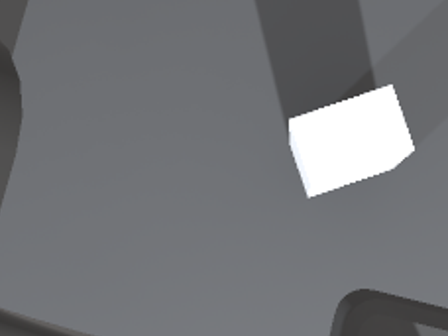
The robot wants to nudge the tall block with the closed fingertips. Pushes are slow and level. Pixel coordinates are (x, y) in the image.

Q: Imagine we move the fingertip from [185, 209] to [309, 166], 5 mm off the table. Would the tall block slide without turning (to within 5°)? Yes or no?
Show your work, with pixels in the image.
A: In the image, it goes mostly right.
The center of mass is at [345, 146]. Projected to the push's height, it's at [341, 155].
The push's line passes through the center of mass.
Pushing right, through the center of mass, slides it with almost no turn.
Answer: Yes
